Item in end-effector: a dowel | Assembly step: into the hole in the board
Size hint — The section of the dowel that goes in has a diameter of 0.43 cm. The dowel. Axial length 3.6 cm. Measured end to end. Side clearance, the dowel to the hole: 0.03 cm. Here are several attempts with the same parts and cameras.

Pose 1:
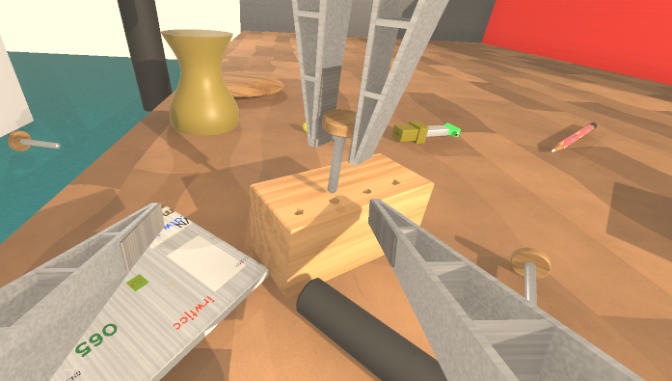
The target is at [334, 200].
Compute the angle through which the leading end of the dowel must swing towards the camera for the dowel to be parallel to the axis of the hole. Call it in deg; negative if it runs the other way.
6.0

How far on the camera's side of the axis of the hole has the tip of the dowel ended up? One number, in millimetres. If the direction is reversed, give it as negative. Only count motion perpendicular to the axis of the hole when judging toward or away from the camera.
-3.6

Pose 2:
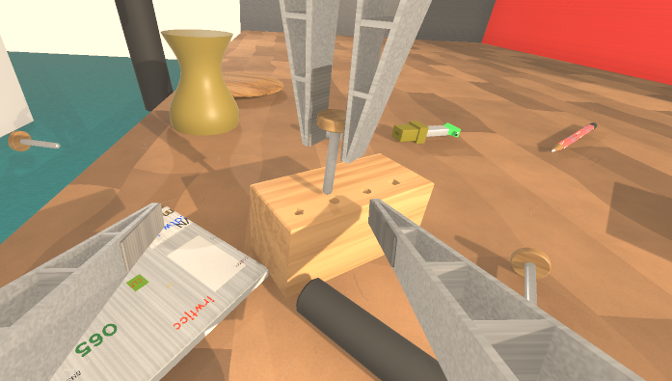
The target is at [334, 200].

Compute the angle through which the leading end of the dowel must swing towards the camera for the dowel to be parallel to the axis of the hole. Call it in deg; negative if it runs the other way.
0.0

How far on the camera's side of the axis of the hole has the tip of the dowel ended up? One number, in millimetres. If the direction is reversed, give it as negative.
-2.3

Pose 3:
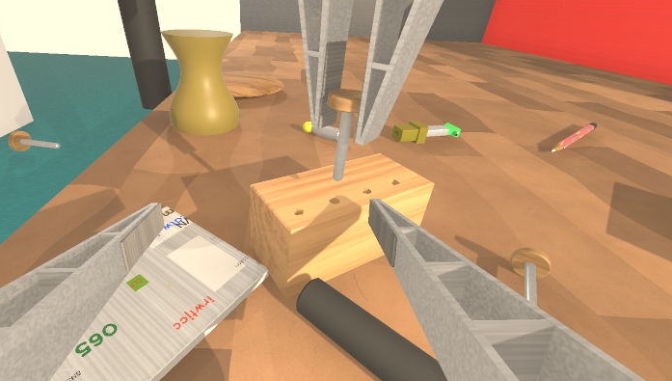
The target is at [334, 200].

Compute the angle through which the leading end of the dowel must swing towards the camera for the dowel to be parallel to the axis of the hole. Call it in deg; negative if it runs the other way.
0.2

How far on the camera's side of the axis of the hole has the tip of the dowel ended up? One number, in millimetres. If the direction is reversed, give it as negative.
0.2

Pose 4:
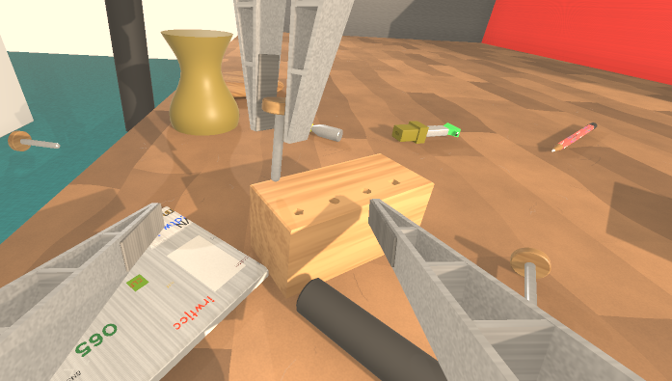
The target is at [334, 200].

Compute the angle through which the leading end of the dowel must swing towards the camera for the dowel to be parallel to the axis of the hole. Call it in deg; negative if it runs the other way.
-7.0

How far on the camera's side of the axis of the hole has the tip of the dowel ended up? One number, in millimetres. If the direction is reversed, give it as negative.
-5.5

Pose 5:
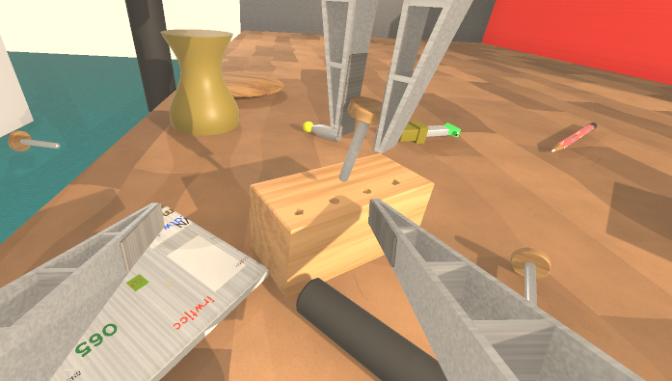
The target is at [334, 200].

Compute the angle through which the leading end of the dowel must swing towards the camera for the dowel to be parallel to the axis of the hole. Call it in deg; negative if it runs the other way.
4.7

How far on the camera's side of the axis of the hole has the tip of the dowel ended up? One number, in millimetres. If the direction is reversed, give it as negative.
-6.1

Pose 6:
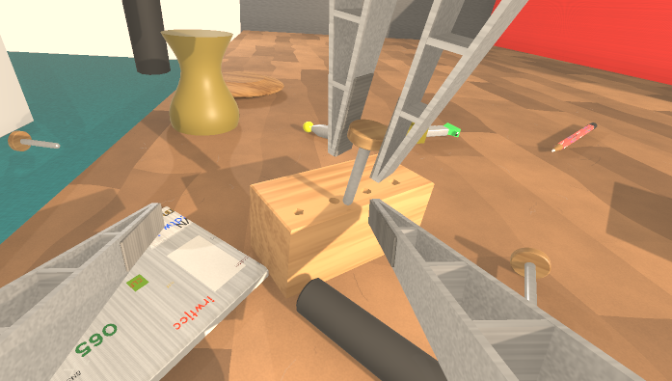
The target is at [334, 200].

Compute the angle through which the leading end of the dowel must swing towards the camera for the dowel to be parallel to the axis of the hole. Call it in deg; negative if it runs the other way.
6.2

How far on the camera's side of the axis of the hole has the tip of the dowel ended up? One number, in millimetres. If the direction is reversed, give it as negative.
2.5
